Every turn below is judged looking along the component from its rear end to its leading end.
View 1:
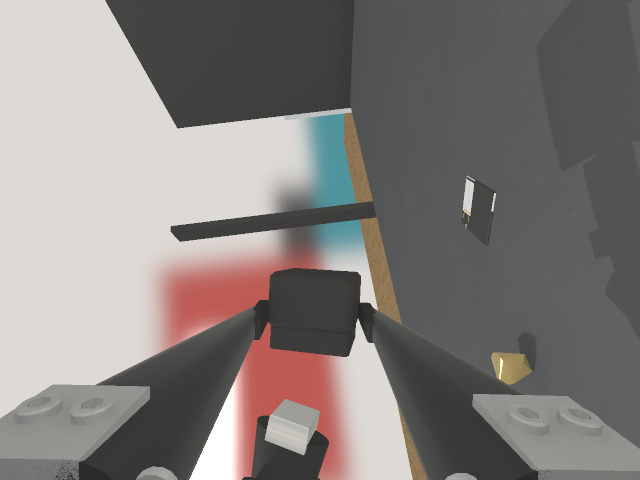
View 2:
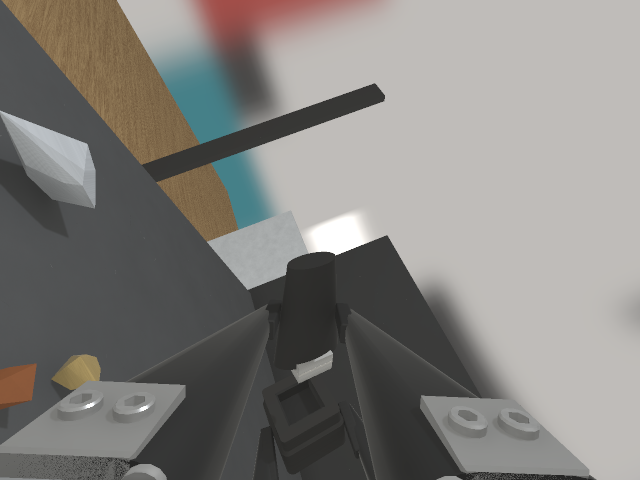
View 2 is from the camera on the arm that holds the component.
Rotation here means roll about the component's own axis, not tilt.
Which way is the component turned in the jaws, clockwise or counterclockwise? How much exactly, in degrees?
31° counterclockwise
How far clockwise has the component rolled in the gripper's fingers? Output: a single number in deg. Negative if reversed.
-31
